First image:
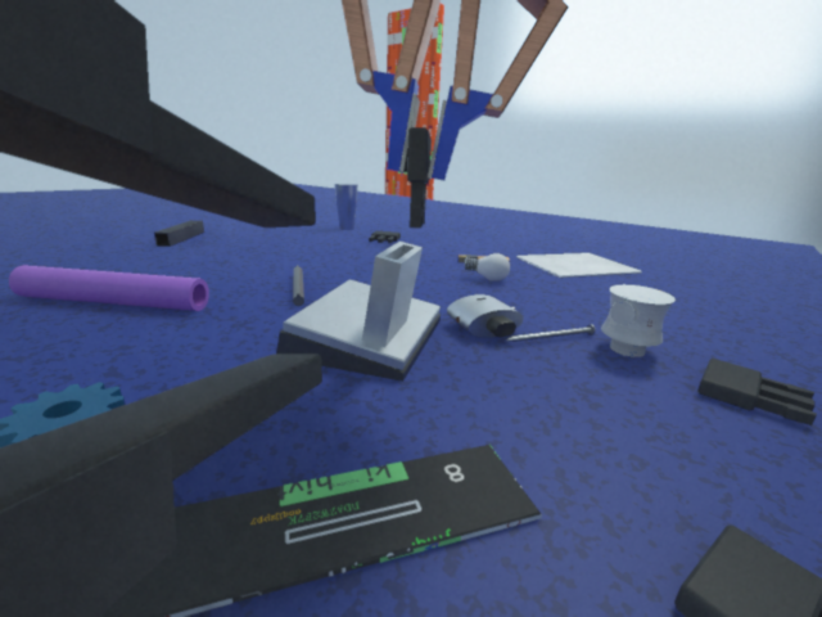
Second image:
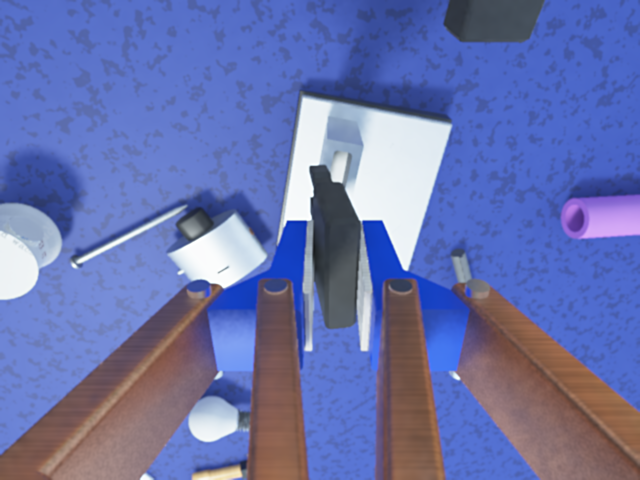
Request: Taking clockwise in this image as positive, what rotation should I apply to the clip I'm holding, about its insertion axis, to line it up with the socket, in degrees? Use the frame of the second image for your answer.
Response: +11°
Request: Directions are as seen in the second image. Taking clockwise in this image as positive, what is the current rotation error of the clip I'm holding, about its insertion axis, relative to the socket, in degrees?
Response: -11°
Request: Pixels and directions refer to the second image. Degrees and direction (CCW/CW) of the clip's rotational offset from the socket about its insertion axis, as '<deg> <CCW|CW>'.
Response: 11 CCW
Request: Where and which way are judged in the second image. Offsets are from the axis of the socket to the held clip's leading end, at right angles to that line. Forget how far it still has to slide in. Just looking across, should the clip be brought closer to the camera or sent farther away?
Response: farther away
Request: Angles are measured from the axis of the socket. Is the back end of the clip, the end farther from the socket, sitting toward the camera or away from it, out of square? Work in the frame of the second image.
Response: Away from it
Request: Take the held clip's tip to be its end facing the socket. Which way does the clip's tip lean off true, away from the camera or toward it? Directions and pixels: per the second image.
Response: Toward
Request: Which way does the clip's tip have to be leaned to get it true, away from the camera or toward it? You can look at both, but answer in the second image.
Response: Away
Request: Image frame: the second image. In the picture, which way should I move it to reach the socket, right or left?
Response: right
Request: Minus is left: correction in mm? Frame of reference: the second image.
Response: 5.7 mm
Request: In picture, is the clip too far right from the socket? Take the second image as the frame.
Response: No
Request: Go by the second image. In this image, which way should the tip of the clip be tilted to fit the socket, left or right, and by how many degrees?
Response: Right, 10 degrees
